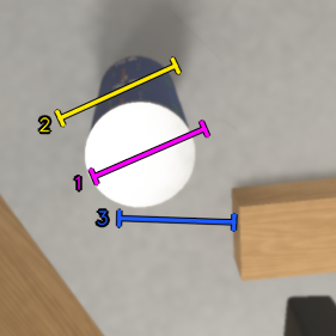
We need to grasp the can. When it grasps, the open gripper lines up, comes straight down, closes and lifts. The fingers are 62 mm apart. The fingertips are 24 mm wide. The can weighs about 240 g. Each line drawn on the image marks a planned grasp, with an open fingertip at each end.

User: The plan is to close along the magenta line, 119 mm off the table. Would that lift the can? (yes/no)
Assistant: yes
